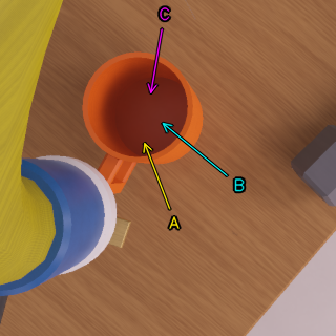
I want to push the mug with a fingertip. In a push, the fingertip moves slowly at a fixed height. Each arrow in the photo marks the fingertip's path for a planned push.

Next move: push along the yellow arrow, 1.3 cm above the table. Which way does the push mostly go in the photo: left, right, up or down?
up

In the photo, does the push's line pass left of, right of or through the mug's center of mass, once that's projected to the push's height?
Left of it

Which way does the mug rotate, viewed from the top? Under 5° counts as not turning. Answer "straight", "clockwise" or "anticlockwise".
clockwise
